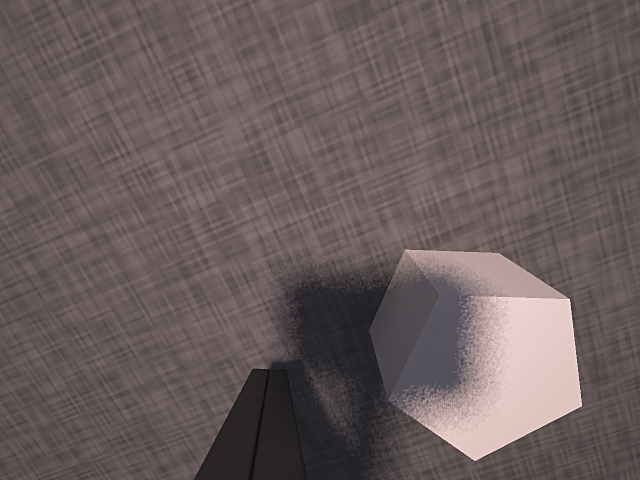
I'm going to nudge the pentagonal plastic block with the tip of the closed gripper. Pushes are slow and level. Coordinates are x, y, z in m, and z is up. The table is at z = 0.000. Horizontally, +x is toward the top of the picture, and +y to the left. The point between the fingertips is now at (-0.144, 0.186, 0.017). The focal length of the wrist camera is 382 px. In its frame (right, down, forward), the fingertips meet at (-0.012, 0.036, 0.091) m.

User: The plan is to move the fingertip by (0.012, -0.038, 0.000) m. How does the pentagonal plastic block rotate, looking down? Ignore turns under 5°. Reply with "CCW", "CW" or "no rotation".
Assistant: no rotation
